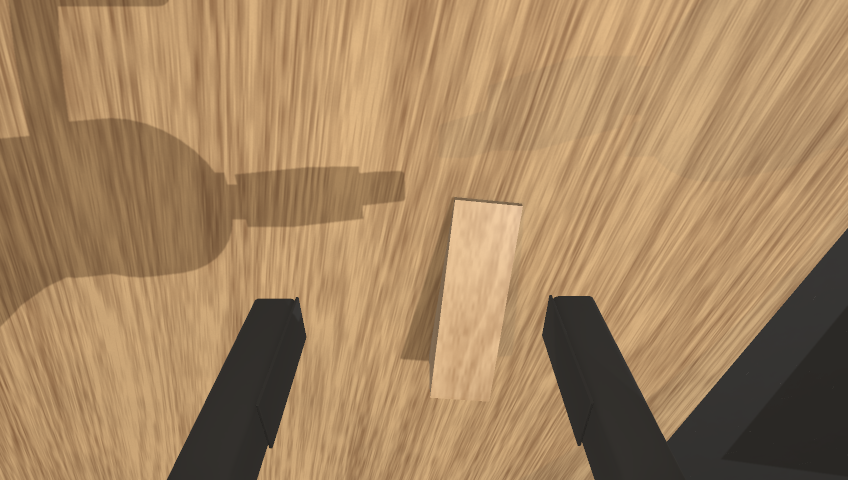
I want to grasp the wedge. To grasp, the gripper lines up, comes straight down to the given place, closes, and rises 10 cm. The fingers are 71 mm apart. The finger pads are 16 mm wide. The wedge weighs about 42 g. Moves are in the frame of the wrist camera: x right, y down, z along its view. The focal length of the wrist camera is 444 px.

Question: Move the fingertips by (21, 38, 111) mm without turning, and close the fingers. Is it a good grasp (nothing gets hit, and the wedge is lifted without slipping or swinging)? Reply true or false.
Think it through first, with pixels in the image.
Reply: Open fingertips: (396, 351) and (527, 350)
Their height above the table: 29 mm
Way in: clear.
Between the pads: nothing. They close 2 mm short of it.
Answer: false
